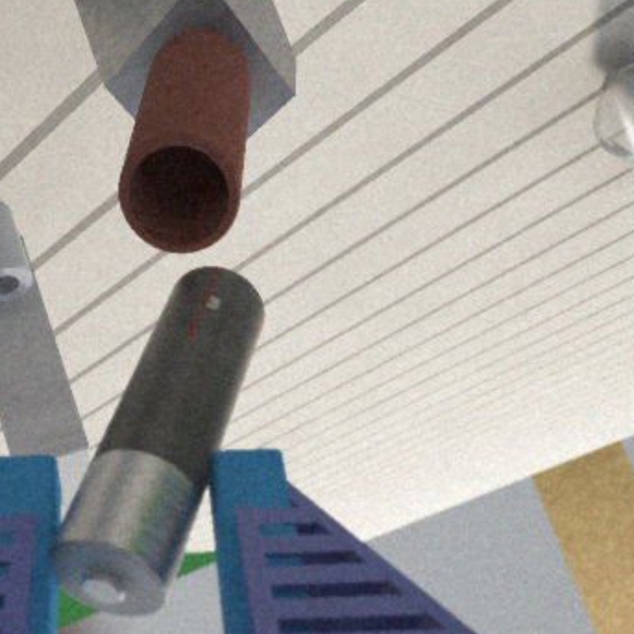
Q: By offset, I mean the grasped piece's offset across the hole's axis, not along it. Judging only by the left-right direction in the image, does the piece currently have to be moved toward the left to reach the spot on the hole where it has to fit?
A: Yes
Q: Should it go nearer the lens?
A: Yes
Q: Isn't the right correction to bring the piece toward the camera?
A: Yes
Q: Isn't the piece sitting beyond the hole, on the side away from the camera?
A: Yes
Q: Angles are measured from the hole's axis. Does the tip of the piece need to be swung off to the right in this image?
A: No.
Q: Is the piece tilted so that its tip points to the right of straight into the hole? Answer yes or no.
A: yes
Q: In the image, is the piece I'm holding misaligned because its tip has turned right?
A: Yes
